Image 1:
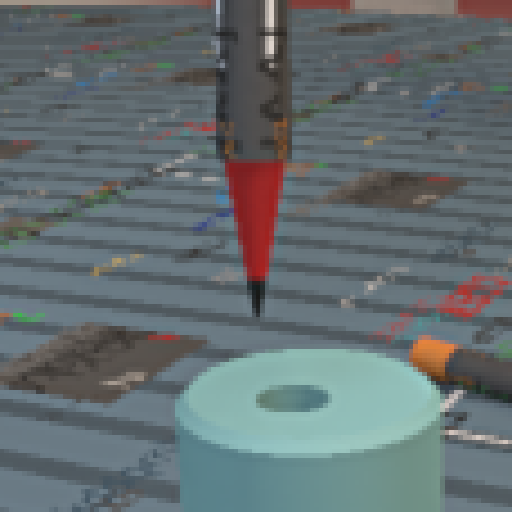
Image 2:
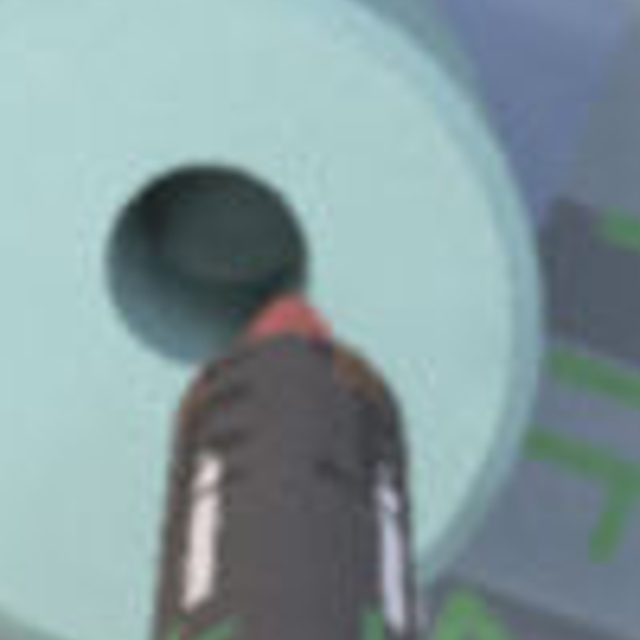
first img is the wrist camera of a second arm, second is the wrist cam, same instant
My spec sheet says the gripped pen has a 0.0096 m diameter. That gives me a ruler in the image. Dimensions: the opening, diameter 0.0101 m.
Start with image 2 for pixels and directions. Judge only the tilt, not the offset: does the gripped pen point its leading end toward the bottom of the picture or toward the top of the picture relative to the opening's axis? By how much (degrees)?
up, 8°
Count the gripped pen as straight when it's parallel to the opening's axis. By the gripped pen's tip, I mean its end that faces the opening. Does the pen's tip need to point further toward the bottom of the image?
Yes
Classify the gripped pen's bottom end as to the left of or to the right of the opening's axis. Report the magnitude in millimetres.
right, 4.3 mm
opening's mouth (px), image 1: [293, 398]
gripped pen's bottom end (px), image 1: [257, 316]
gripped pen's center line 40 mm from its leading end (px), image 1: [251, 5]
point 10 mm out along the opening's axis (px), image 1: [290, 326]
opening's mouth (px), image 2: [207, 266]
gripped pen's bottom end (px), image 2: [293, 295]
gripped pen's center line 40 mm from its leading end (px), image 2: [285, 625]
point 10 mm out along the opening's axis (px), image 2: [200, 299]
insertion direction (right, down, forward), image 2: [-0.01, -0.28, 0.96]
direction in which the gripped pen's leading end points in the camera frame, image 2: [-0.02, -0.41, 0.91]
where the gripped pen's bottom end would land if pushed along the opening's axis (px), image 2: [295, 258]
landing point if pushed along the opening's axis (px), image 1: [260, 399]
